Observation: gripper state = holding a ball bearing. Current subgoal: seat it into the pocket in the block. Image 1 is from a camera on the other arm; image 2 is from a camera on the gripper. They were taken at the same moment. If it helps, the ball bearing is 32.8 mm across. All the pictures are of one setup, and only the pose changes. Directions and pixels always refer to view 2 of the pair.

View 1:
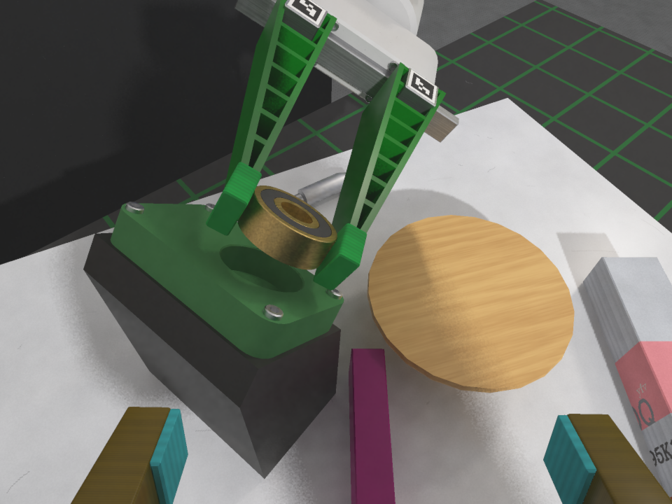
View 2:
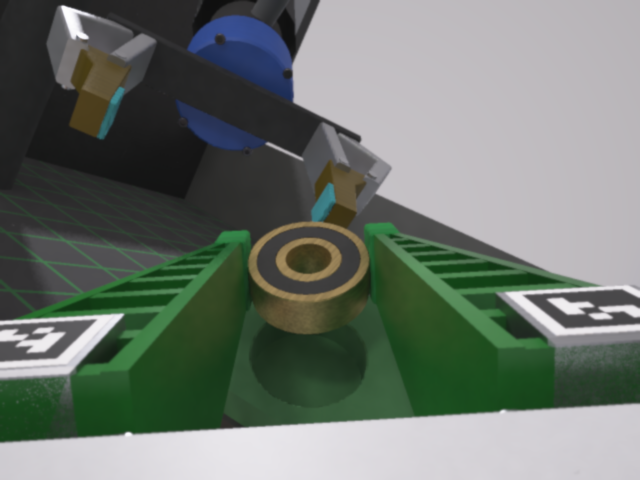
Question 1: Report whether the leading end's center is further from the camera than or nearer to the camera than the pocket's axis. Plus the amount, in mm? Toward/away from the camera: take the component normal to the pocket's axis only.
10.2 mm further
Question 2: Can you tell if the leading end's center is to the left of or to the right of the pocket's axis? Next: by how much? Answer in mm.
1.8 mm left
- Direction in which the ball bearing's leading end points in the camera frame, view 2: [0.03, 0.77, 0.63]

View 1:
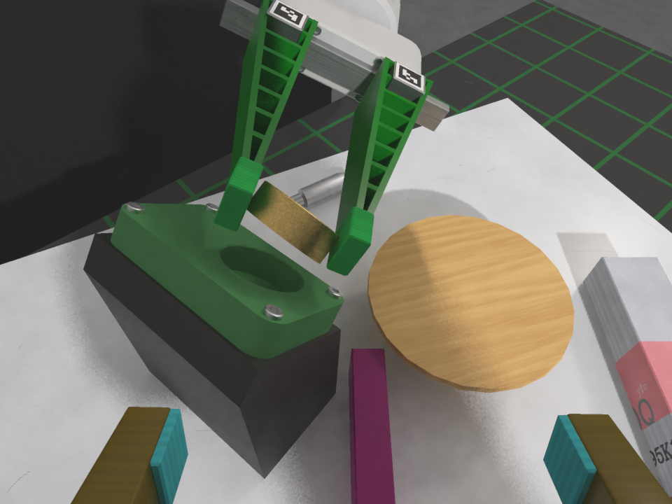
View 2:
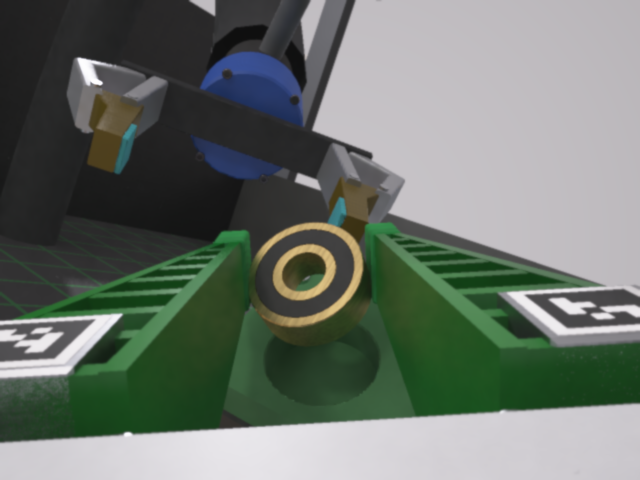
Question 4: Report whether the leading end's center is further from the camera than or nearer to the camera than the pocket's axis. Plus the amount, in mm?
8.7 mm further
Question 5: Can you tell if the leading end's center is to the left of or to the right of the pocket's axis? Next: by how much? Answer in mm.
1.0 mm left
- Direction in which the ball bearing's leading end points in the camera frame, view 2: [0.26, 0.56, 0.78]

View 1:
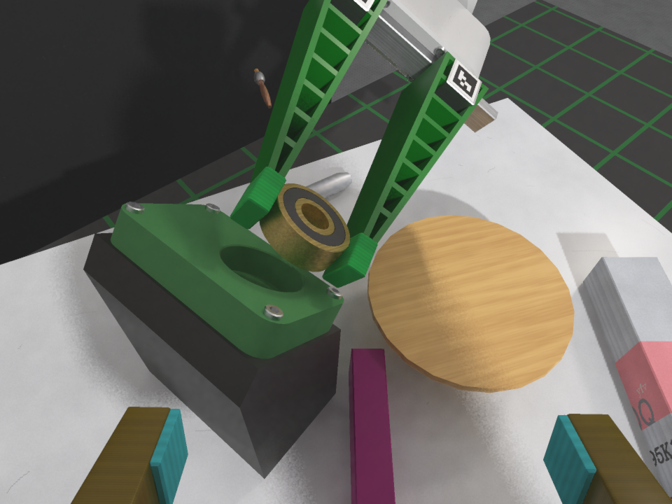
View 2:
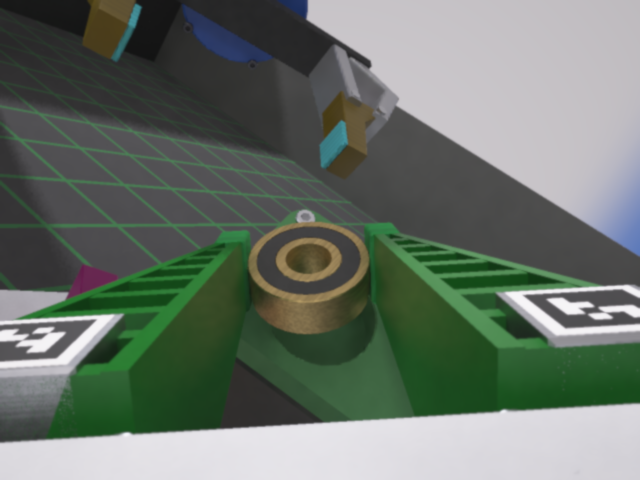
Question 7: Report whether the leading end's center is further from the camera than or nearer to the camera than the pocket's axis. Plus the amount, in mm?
3.7 mm nearer
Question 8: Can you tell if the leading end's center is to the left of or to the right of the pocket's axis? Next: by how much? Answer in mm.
6.0 mm left
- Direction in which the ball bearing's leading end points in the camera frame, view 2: [0.03, 0.77, 0.63]

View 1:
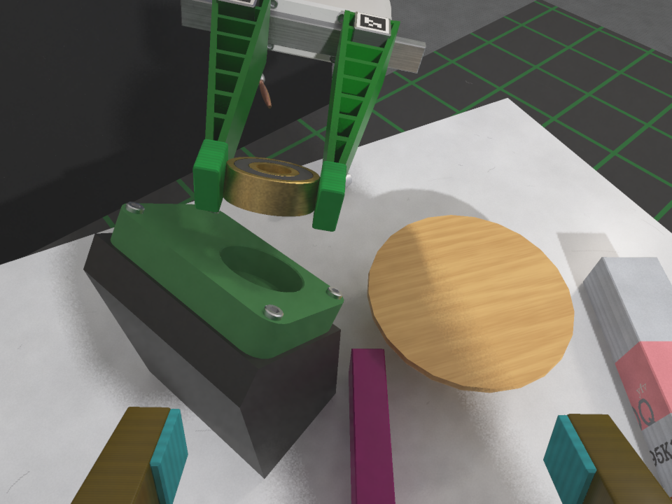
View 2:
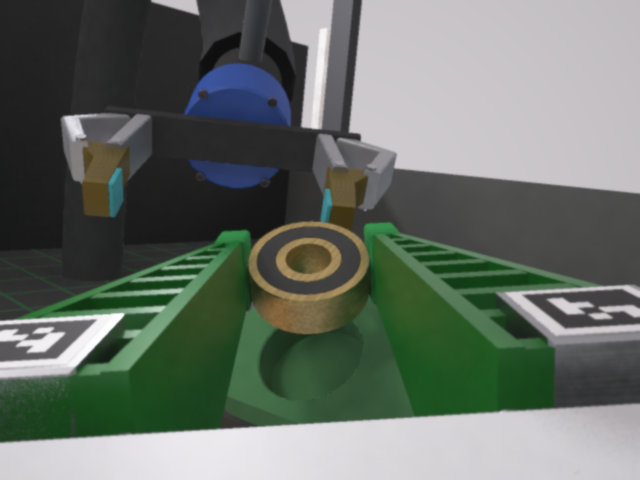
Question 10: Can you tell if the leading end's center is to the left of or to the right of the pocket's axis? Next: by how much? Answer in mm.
7.7 mm right
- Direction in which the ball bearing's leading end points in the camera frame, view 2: [0.03, 0.77, 0.63]

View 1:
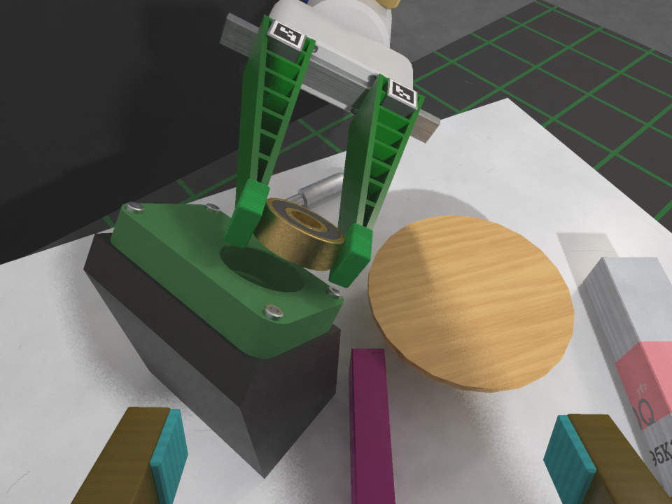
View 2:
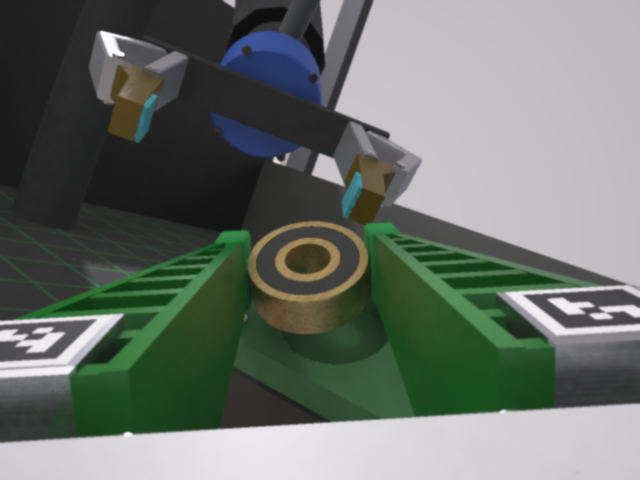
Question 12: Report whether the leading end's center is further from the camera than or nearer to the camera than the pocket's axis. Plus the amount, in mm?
0.1 mm nearer
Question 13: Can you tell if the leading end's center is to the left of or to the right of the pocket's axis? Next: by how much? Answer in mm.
6.9 mm left
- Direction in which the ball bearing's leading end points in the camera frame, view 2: [0.07, 0.77, 0.63]

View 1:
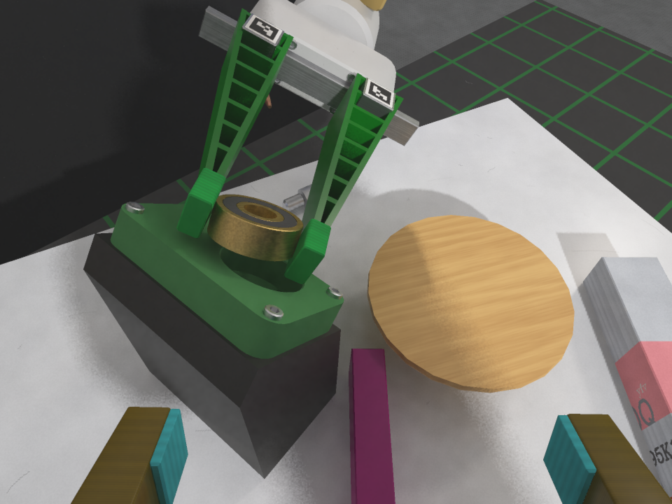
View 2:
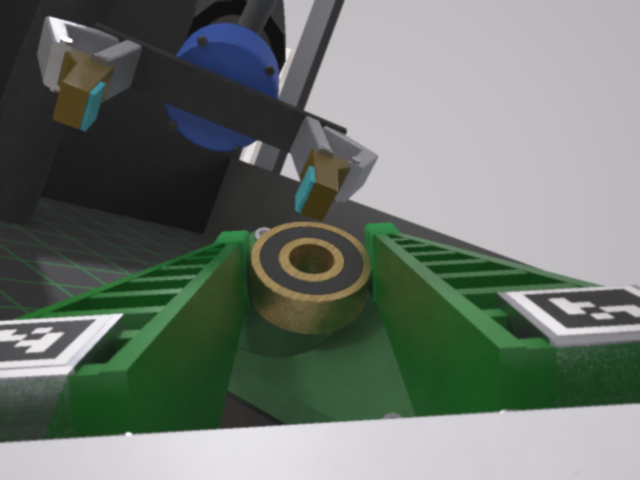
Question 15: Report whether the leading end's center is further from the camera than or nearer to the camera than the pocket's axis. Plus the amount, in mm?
0.0 mm
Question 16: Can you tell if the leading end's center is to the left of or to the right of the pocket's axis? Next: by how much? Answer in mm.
7.9 mm right
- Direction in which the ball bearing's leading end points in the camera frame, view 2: [-0.11, 0.77, 0.62]
